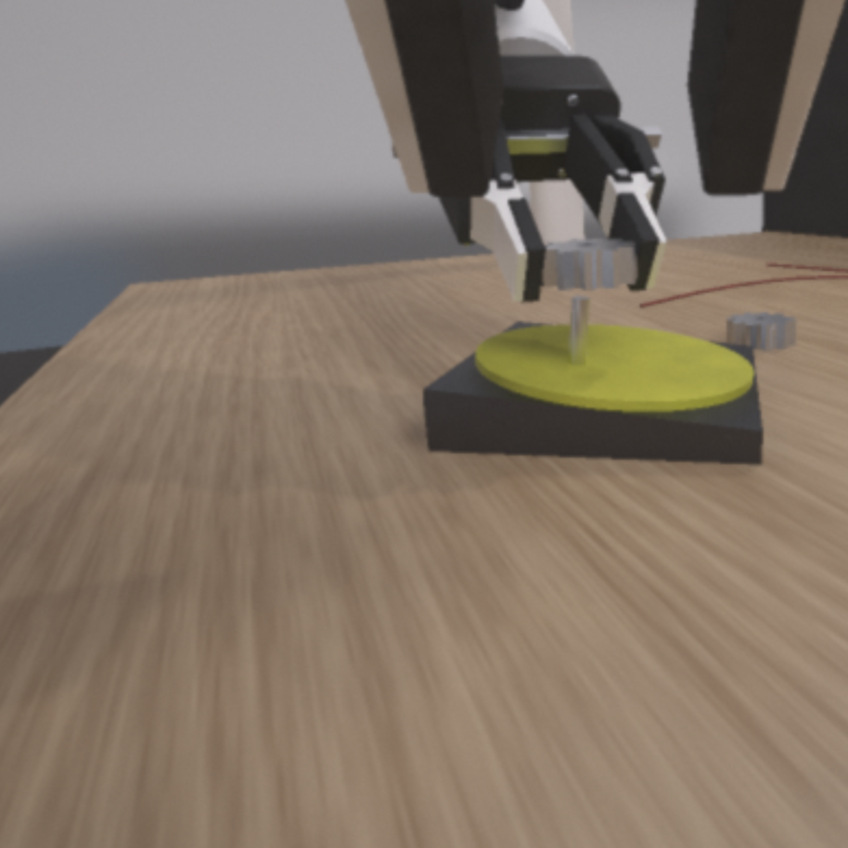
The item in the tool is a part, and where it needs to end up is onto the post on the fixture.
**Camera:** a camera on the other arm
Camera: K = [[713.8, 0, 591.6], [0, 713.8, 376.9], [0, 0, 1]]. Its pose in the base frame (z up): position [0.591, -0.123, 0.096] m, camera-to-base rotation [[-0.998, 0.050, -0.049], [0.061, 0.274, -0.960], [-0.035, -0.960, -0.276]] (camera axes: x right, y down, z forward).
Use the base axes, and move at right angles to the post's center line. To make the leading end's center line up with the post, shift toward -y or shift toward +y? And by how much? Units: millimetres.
Unclear from this view: somewhere between 9.0 mm -y and 10.0 mm +y. A closer look or another angle would help.
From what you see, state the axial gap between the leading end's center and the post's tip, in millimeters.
6.3
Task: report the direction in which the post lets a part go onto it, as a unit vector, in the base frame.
[0.10, -0.02, -0.99]
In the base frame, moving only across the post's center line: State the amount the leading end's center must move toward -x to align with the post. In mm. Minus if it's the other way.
-2.4
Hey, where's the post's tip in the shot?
[580, 297]
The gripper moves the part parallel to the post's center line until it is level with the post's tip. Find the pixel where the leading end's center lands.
[586, 297]
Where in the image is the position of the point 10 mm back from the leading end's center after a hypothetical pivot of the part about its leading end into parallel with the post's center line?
[589, 255]
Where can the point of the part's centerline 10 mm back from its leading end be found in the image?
[587, 255]
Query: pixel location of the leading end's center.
[587, 281]
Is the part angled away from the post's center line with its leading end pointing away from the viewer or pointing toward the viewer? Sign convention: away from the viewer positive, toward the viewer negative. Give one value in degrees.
+1
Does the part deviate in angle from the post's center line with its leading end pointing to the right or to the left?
right
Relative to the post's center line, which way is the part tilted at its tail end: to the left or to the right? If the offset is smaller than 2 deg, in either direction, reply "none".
left
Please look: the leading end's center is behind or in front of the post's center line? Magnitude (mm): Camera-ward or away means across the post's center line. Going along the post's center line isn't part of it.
Can't tell exactly from this view: probably between 14.0 mm in front and 4.0 mm behind. A closer look or another angle would help.
